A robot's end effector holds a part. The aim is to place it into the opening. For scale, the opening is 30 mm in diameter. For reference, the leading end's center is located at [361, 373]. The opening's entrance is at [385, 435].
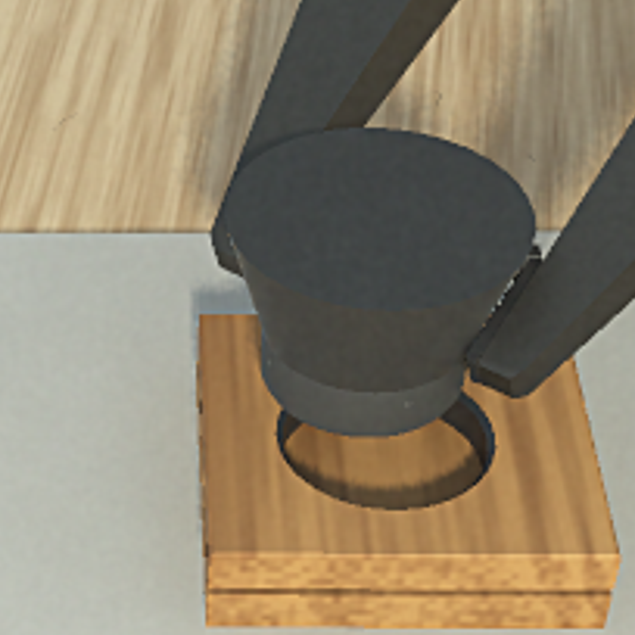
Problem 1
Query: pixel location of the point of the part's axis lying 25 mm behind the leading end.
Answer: [377, 232]

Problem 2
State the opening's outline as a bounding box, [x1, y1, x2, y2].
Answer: [283, 370, 488, 504]

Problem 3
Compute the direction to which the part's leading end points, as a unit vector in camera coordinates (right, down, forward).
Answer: [0.02, 0.70, 0.71]

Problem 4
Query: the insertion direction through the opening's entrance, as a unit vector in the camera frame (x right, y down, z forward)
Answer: [0.02, 0.70, 0.71]

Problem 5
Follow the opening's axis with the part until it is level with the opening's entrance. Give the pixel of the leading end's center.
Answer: [355, 420]

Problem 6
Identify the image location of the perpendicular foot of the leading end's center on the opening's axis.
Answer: [391, 388]

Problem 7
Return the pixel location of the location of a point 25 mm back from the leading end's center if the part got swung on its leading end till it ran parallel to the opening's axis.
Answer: [377, 232]

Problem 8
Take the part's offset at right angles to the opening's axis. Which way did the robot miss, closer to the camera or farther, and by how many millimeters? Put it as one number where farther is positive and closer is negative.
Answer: +2.5 mm

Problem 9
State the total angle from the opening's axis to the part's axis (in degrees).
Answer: 0.0 degrees
